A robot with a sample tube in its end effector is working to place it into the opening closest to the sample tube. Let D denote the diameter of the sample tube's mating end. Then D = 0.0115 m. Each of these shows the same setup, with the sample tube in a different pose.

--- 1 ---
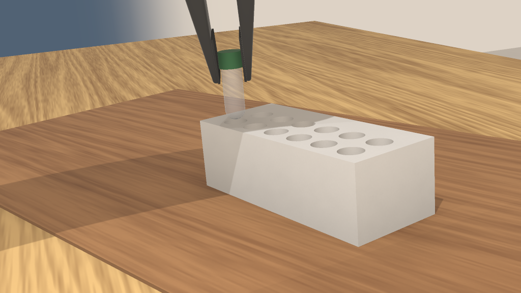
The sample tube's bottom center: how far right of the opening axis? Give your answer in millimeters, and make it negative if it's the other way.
0.4

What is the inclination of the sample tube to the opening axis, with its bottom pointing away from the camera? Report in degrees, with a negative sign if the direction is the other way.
0
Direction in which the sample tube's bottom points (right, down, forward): [0.08, 0.96, 0.27]

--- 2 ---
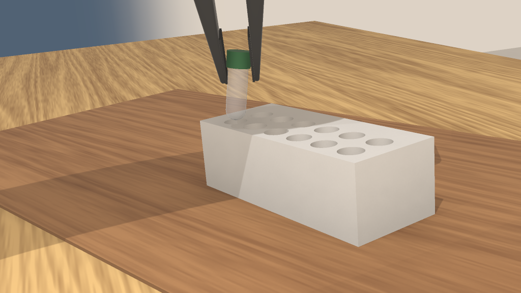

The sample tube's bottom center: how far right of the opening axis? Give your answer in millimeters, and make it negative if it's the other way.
-0.1

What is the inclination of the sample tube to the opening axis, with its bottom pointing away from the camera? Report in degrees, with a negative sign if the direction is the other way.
-2
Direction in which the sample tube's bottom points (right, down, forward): [-0.06, 0.97, 0.24]

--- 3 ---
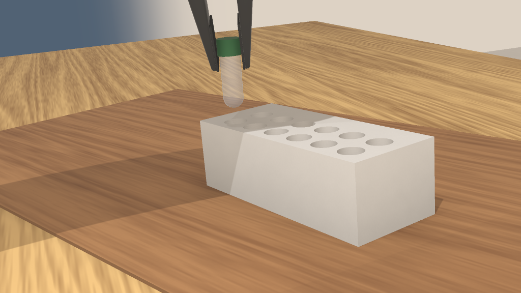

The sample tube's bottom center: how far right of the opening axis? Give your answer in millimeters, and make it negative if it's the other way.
0.0

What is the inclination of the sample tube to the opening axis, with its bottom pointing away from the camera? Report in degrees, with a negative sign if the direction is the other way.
0
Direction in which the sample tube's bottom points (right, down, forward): [0.08, 0.96, 0.27]

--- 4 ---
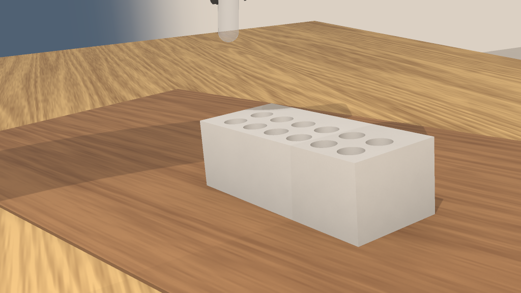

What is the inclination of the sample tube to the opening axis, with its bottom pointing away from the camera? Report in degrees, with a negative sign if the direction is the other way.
4
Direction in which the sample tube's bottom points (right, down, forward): [-0.01, 0.94, 0.33]

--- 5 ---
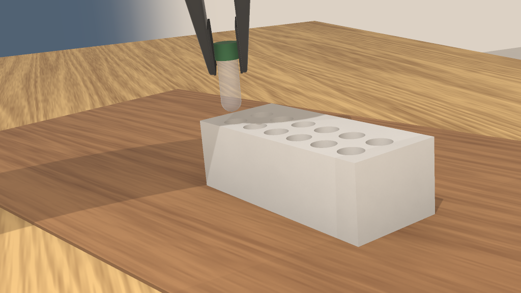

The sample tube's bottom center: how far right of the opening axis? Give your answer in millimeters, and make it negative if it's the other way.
-1.4

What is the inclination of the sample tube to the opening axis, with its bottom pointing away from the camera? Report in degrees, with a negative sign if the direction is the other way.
0
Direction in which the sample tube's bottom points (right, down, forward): [0.08, 0.96, 0.28]

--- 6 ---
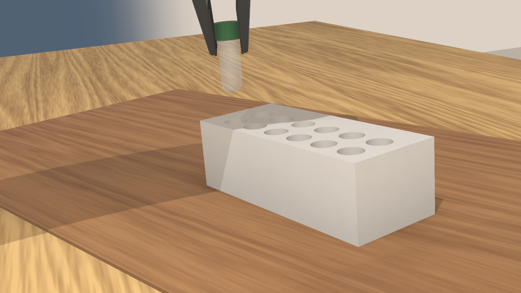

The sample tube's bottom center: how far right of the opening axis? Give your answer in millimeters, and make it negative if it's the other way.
0.0

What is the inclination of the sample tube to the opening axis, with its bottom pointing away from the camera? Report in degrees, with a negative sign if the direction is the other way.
0
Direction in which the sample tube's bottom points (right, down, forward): [0.08, 0.96, 0.28]

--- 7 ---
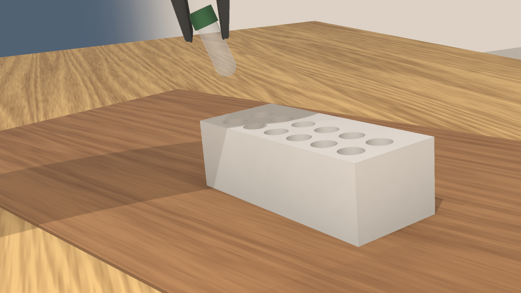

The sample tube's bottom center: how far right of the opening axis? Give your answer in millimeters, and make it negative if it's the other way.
-0.8

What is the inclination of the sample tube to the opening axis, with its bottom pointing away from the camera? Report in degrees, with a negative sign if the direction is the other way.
-2
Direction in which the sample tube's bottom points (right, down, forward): [0.41, 0.88, 0.24]

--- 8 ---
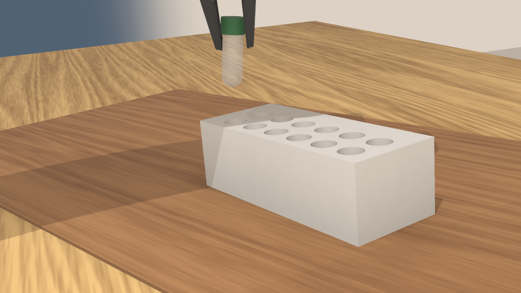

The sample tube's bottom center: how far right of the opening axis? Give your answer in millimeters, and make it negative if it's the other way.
-0.3
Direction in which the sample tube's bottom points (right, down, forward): [-0.03, 0.96, 0.27]
